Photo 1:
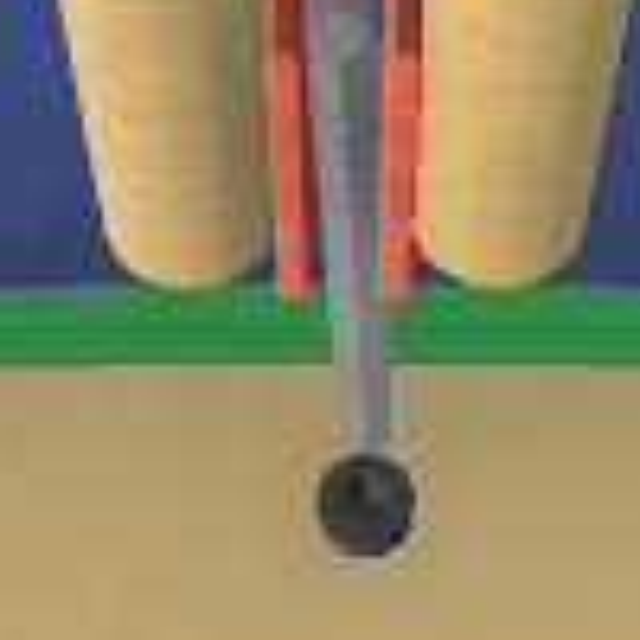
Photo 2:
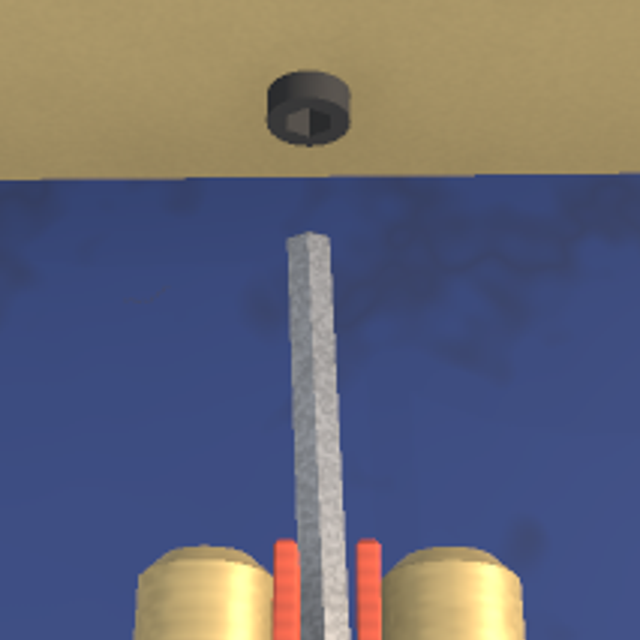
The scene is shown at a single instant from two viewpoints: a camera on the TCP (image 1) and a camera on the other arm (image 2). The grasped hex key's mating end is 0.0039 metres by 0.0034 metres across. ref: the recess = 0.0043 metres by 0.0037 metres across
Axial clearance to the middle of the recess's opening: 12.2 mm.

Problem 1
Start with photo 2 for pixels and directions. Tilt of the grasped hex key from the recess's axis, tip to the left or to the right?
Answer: left
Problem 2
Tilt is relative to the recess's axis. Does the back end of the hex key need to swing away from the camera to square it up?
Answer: No
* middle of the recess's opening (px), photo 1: (366, 497)
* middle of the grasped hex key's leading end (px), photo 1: (366, 432)
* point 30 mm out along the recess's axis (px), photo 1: (371, 297)
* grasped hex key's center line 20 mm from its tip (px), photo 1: (356, 271)
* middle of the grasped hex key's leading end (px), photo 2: (308, 241)
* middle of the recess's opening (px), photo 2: (308, 122)
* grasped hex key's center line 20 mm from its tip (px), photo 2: (318, 481)
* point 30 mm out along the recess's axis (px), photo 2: (306, 451)
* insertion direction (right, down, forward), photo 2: [0.02, -0.79, 0.61]
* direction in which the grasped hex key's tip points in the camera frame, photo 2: [-0.02, -0.82, 0.57]
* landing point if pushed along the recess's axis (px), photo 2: (309, 119)
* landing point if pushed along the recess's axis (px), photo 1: (364, 503)
